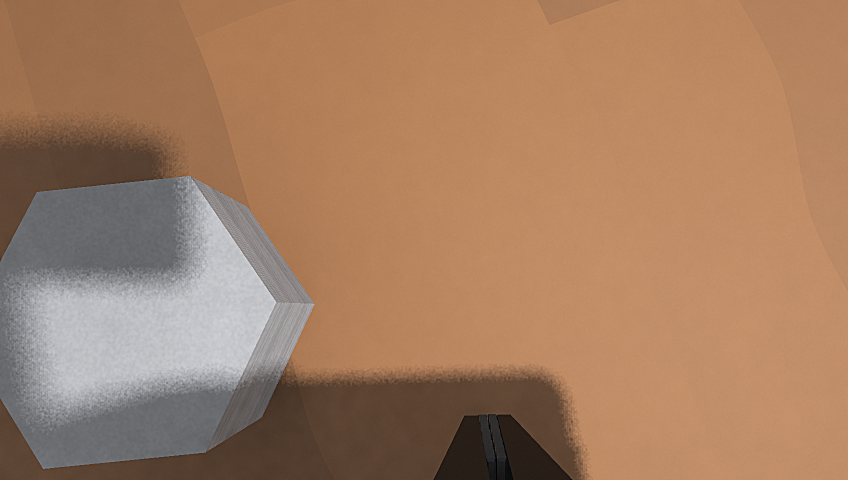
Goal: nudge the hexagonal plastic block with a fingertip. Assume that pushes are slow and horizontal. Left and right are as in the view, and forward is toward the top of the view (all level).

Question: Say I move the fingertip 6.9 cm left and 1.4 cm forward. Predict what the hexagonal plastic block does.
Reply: It slides, and turns clockwise by about 35° (seen from above).
